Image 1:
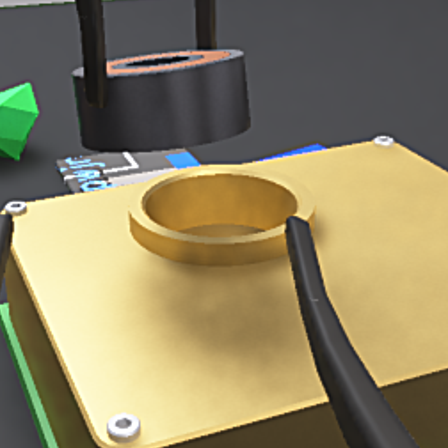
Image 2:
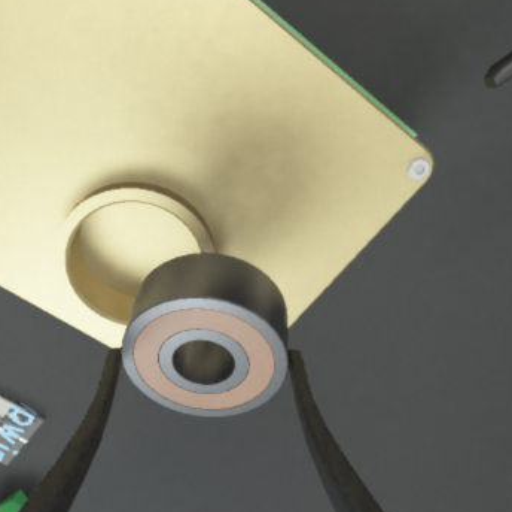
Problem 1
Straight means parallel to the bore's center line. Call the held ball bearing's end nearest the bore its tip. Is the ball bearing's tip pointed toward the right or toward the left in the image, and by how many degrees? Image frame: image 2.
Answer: Toward the right, 4°
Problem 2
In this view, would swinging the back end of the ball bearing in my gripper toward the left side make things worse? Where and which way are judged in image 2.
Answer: Yes
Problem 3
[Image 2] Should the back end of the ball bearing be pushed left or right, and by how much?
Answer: Right, 4°
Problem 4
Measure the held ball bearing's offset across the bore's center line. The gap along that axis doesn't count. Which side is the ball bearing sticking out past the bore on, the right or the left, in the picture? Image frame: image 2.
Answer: right
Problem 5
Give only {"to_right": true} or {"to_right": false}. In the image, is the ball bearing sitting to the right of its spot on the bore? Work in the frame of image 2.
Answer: {"to_right": true}
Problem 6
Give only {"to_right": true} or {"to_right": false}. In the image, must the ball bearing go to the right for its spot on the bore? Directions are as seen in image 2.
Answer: {"to_right": false}
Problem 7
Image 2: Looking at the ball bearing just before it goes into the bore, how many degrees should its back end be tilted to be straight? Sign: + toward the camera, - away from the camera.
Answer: +10°
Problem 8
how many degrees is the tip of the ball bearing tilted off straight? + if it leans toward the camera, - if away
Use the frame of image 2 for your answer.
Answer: +10°
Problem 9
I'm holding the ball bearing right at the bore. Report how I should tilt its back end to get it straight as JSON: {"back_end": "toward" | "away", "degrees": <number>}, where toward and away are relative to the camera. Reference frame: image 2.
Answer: {"back_end": "toward", "degrees": 10}
